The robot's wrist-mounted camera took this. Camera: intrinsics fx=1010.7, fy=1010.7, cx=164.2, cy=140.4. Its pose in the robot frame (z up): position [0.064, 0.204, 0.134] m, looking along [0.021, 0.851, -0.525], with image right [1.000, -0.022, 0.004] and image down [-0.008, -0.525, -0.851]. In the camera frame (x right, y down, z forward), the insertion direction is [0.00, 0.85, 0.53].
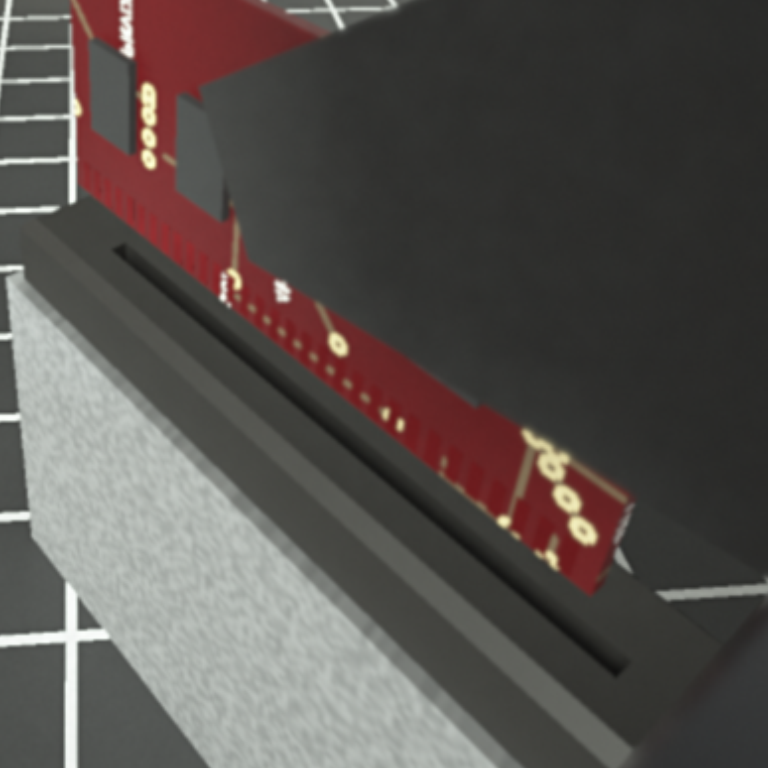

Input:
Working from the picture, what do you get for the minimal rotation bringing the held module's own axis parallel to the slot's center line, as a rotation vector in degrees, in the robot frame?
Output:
[0, 0, 0]
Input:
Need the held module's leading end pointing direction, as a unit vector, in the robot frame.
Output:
[-0.01, 0.00, -1.00]
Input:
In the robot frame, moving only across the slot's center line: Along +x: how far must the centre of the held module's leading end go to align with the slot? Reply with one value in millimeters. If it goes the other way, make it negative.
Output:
+4
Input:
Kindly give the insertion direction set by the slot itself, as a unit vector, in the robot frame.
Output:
[0.00, 0.00, -1.00]
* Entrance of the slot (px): x=314, y=410
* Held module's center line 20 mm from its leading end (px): x=297, y=155
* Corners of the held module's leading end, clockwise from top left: x=83, y=189, x=95, y=185, x=588, y=574, x=575, y=586
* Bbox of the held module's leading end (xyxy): [83, 185, 588, 586]
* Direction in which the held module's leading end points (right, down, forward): [-0.01, 0.85, 0.52]
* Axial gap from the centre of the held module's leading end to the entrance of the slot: 9 mm
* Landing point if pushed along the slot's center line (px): x=274, y=410
